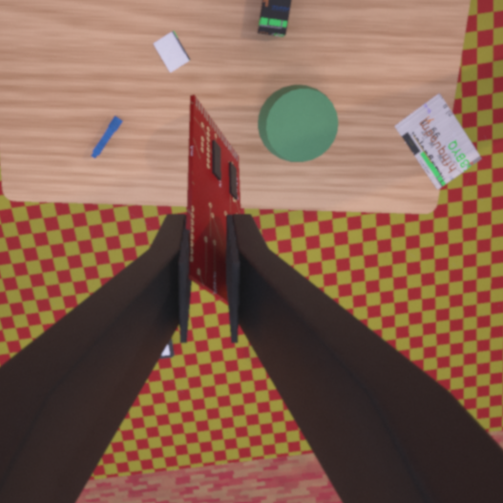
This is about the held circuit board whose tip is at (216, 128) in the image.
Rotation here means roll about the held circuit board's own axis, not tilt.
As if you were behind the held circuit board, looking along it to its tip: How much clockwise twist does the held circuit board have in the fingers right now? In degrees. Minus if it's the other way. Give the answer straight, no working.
-26.2
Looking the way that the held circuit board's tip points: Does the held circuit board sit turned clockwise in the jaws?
No
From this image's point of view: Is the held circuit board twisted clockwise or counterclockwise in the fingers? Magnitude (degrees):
26.2 deg counterclockwise
